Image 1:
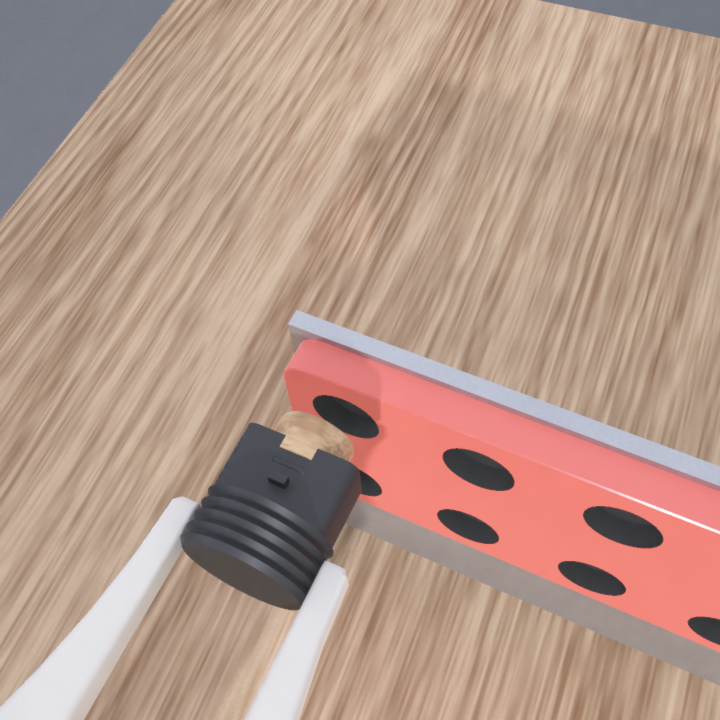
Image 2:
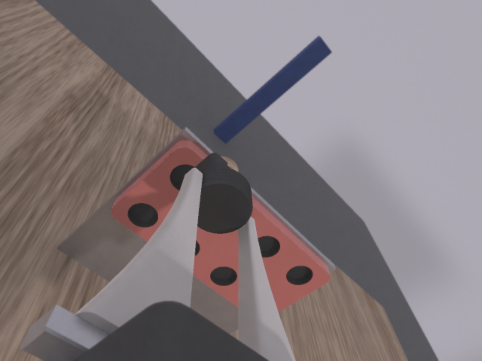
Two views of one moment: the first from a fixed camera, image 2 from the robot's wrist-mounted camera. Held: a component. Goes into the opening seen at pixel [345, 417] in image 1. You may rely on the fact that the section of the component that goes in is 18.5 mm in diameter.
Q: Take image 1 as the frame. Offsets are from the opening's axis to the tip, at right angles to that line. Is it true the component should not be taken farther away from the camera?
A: No

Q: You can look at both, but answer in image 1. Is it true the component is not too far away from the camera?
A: Yes
